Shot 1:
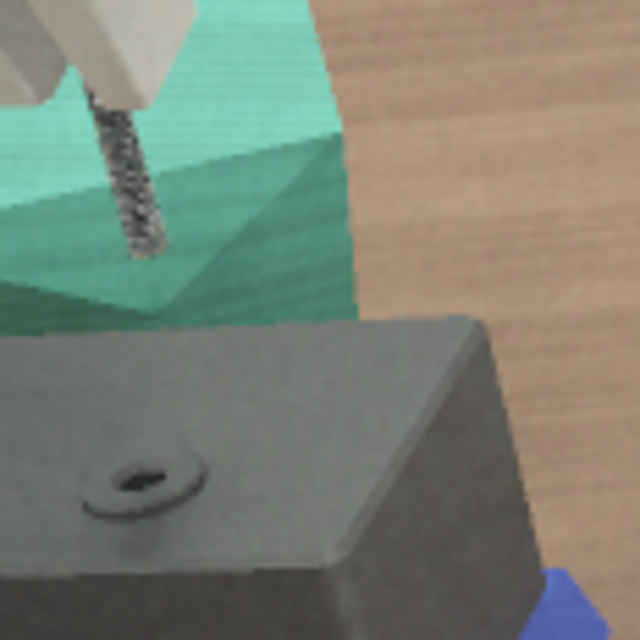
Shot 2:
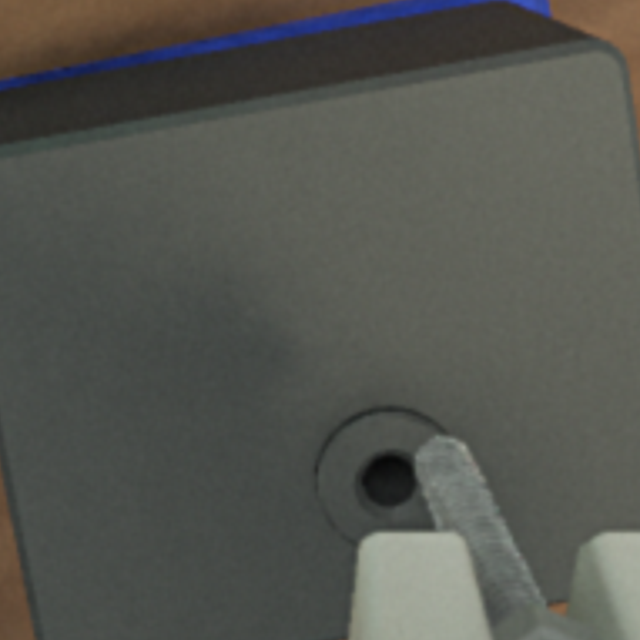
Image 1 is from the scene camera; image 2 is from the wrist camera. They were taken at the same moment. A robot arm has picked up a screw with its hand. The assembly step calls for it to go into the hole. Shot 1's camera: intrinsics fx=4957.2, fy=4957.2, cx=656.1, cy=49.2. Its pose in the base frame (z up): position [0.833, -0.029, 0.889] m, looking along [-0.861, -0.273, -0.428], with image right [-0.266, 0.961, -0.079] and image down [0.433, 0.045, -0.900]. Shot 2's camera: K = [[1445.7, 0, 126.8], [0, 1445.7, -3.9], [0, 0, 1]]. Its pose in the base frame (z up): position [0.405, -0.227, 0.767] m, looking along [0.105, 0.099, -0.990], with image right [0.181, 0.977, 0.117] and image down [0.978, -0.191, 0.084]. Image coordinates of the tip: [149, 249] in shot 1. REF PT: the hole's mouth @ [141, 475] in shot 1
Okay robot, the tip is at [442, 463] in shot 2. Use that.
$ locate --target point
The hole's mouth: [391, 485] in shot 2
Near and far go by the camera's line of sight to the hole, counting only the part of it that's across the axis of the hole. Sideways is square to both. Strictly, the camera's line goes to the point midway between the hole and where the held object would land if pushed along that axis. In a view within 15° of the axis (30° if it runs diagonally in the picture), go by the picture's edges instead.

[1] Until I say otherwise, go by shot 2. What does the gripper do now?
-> Move the screw 4 mm to the left and 9 mm further from the camera. Then push it straight in.

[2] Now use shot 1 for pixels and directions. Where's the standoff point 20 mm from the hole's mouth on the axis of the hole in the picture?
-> [91, 289]

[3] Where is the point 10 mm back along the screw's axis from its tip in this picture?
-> [122, 155]

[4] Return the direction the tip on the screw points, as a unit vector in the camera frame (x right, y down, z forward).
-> [0.21, 0.90, 0.38]

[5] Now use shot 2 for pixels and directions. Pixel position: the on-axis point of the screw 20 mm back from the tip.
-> [514, 619]

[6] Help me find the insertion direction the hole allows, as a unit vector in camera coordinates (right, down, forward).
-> [0.00, -0.11, 0.99]

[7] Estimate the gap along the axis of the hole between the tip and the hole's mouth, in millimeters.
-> 19 mm

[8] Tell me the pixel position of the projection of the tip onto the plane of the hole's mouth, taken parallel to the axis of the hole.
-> [392, 364]

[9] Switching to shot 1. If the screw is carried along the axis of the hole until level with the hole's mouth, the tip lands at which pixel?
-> [194, 421]
